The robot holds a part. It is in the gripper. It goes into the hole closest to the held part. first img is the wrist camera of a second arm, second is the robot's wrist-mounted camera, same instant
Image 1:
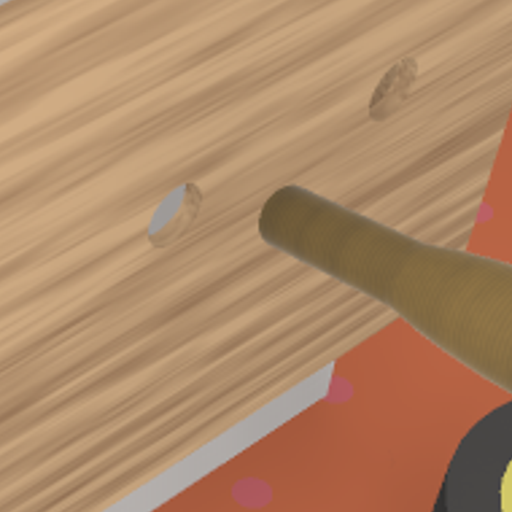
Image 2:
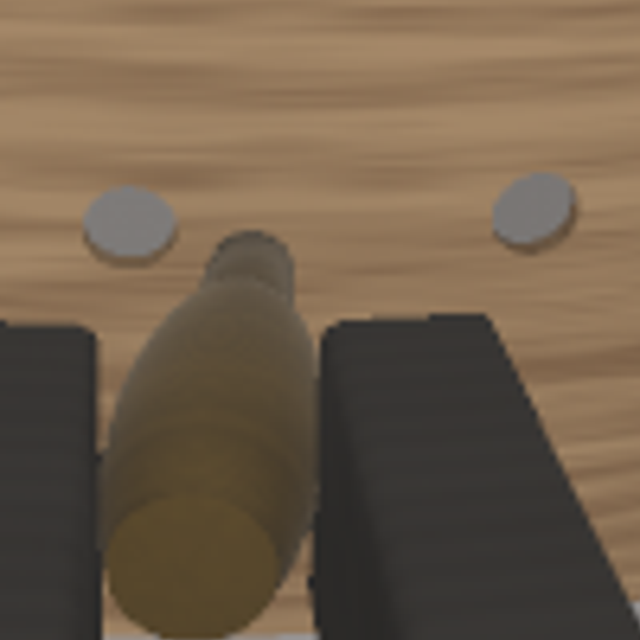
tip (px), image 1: (282, 214)
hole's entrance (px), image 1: (175, 216)
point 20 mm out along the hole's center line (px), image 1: (320, 320)
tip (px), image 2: (250, 271)
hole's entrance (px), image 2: (129, 228)
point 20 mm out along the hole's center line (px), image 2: (127, 352)
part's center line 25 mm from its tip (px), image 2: (235, 353)
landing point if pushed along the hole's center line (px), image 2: (245, 236)
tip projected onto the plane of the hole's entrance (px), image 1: (238, 184)
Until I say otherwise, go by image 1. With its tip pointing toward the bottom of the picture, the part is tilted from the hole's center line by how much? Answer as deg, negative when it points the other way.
+5
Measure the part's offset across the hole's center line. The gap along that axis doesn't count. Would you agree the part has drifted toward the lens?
No
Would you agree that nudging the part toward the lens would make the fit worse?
No
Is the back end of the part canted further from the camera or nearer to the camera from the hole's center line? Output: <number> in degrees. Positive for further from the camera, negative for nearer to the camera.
-15
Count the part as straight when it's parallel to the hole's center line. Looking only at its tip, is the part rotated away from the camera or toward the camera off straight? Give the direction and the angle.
Away from the camera, 15°
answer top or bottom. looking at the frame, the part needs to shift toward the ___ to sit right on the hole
bottom
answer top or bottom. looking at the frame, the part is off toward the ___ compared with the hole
top
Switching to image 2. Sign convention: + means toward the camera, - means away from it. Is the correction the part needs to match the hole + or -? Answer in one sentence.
The correction is +.
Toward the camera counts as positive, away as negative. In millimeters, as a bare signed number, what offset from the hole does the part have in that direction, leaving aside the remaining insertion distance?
-1
